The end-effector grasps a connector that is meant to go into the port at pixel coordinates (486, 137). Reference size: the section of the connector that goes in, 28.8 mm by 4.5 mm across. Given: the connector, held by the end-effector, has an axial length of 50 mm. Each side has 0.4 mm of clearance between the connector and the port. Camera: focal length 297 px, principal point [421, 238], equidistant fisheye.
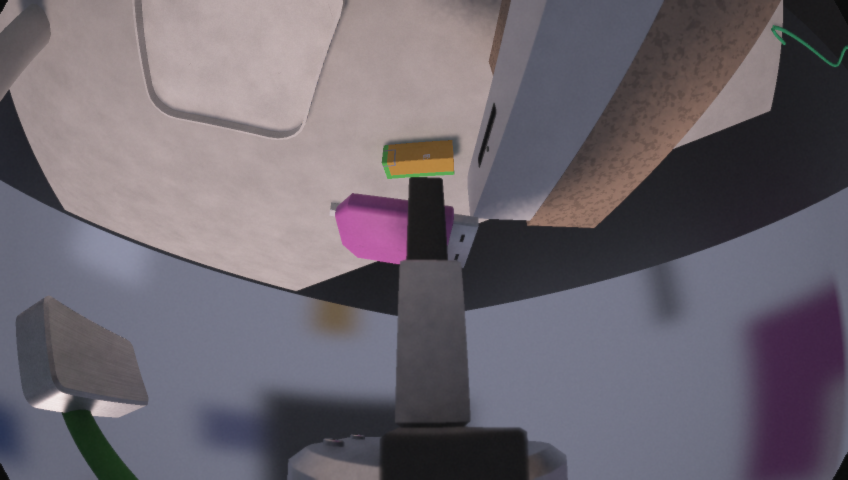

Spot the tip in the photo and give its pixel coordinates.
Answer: [470, 244]

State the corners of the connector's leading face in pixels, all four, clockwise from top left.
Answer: [478, 216], [478, 226], [463, 268], [463, 259]

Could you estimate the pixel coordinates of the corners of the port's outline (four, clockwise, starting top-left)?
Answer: [494, 101], [496, 112], [479, 168], [477, 158]

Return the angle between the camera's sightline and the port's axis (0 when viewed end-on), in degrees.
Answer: 77 degrees

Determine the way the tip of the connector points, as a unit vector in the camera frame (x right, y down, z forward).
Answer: [0.99, 0.14, -0.02]

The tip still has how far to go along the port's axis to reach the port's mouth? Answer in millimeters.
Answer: 3 mm

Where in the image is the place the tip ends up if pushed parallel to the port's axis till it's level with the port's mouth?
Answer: [479, 245]

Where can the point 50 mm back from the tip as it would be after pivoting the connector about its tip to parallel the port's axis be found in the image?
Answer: [338, 242]

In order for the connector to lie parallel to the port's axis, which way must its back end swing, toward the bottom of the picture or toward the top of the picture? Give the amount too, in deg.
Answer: Down, 6 degrees

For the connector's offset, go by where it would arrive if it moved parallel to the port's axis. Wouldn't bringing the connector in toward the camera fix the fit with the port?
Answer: Yes

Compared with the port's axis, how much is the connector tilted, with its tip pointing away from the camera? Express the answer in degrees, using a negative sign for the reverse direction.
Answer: -4

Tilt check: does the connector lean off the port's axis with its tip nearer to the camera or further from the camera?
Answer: Nearer

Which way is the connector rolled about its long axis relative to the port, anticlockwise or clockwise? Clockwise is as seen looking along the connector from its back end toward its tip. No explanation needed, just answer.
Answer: Anticlockwise

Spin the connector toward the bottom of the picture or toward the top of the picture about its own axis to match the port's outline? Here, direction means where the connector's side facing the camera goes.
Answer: Down
